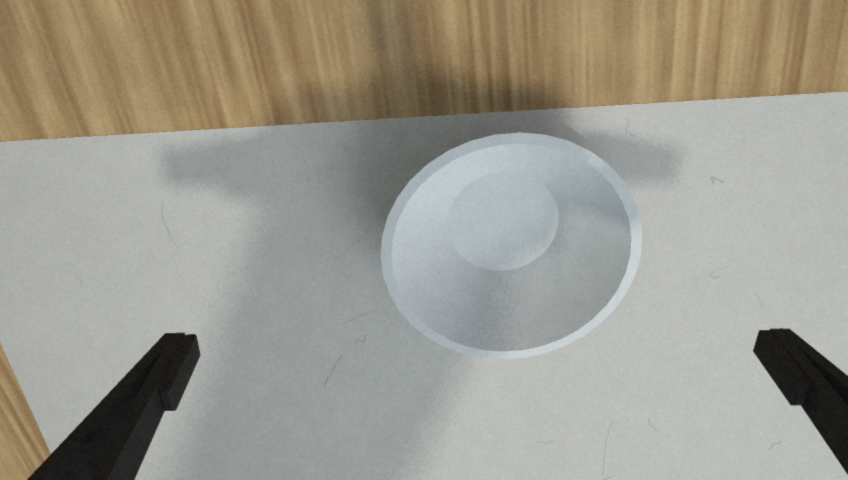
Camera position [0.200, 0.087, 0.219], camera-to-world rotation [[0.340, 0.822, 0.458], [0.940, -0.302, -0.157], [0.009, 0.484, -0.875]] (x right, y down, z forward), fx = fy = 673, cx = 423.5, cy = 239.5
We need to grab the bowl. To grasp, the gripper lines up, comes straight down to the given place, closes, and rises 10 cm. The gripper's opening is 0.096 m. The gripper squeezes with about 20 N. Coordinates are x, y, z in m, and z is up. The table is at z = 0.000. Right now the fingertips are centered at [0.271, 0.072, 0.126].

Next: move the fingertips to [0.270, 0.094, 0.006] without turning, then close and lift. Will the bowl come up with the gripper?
No.

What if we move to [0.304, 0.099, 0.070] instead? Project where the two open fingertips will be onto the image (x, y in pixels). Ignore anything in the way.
[414, 278] and [779, 275]

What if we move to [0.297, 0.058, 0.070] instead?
[263, 301] and [622, 299]

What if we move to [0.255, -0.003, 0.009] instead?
[76, 152] and [366, 151]

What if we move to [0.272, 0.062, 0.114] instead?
[173, 325] and [674, 322]

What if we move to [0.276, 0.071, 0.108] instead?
[235, 309] and [714, 305]

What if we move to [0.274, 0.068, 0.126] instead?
[191, 361] and [737, 357]
